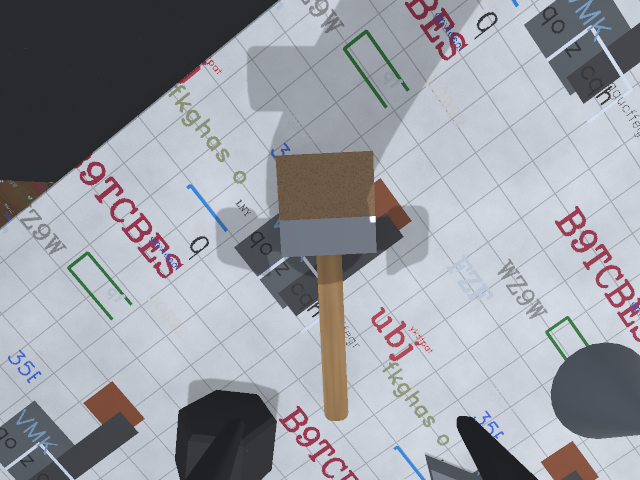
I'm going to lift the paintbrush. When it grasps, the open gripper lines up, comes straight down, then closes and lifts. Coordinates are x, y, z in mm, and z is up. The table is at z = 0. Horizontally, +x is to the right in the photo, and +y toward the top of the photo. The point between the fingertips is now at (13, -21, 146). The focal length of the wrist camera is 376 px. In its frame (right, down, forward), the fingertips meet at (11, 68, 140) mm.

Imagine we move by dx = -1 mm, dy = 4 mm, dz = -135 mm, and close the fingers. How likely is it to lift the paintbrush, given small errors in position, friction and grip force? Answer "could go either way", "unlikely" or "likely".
could go either way

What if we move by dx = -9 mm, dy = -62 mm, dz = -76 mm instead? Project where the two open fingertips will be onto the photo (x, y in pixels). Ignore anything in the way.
(256, 445) and (389, 443)

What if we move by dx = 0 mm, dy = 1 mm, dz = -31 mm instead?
(257, 381) and (431, 379)

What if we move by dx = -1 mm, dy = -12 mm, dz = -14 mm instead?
(250, 431) and (441, 429)

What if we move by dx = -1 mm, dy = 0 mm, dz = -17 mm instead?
(249, 399) and (438, 397)
